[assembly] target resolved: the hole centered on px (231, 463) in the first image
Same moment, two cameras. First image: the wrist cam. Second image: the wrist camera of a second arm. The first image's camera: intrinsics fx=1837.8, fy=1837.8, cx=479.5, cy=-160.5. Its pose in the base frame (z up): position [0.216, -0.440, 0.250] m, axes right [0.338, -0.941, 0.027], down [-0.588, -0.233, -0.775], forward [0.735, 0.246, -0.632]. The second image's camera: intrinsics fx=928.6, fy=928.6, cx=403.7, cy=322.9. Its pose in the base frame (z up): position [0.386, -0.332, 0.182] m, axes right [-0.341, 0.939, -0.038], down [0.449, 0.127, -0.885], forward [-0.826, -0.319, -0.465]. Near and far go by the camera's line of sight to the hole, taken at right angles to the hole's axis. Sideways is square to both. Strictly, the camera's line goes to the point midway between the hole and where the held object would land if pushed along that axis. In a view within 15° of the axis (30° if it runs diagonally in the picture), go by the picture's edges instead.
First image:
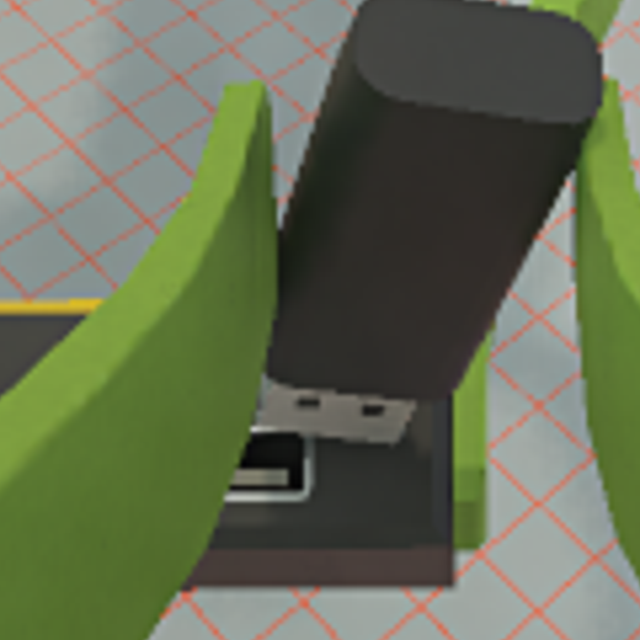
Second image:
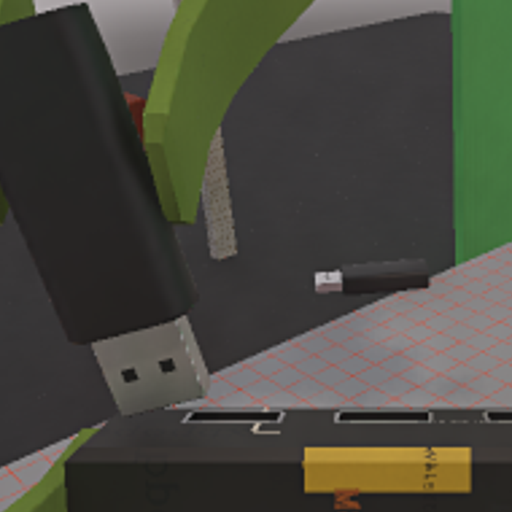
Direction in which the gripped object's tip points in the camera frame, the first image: [-0.25, 0.68, 0.69]
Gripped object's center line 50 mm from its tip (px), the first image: x=477, y=60
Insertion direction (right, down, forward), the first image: [0.01, 0.55, 0.84]
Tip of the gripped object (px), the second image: x=167, y=400
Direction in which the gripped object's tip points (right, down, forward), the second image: [0.26, 0.90, 0.35]
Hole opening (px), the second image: x=234, y=417
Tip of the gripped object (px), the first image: x=328, y=412
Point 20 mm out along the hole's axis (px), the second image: x=229, y=275

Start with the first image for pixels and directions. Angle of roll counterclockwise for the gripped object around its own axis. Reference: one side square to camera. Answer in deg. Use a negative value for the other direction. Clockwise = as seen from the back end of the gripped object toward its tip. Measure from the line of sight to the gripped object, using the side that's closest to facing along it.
18.5

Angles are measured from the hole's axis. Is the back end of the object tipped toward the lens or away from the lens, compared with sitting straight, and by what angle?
Away from the lens, 4.0°
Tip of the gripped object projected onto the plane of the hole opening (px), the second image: x=168, y=424

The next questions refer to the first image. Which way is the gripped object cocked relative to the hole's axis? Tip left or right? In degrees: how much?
Left, 18.3°
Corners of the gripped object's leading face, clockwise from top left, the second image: x=130, y=404, x=212, y=383, x=206, y=397, x=121, y=418
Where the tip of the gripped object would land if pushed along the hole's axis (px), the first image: x=331, y=423
